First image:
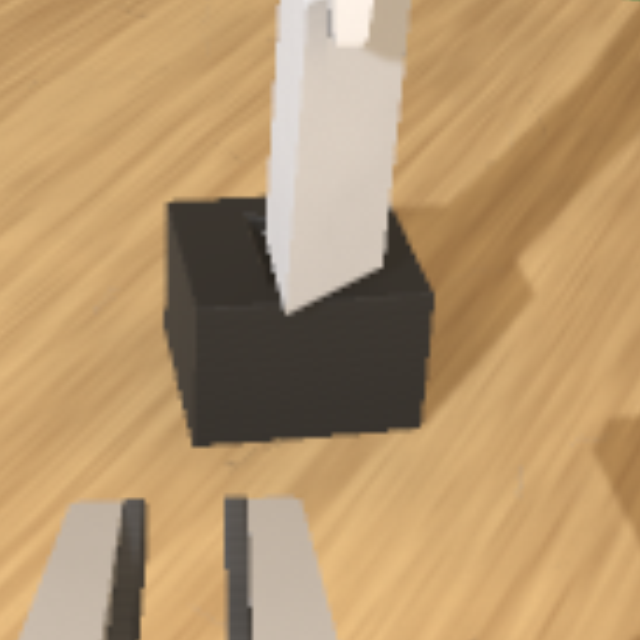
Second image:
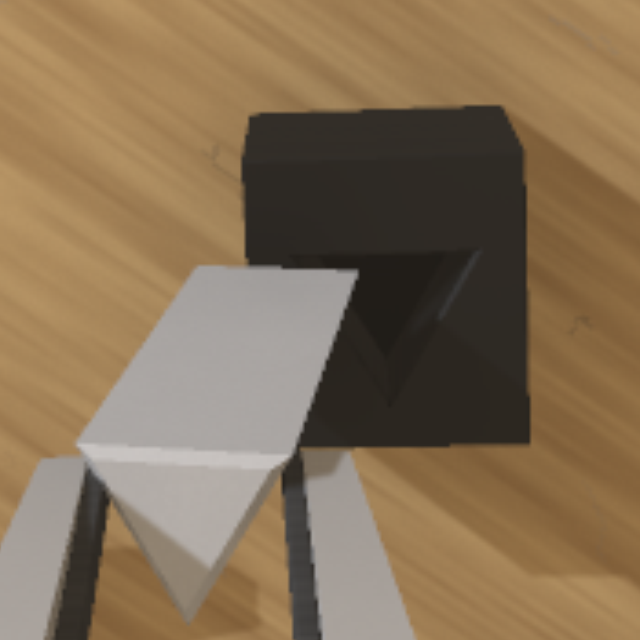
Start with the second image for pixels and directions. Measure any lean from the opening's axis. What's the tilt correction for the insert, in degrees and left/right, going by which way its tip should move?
7° left
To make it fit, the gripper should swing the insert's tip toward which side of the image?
Left
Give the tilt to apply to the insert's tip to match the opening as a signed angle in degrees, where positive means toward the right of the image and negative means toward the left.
-7°
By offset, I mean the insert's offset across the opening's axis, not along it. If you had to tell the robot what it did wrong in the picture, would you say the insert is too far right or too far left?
I'd say it's too far left.
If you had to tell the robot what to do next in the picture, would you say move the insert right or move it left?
I'd say move it right.
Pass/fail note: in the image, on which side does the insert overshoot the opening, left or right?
Left
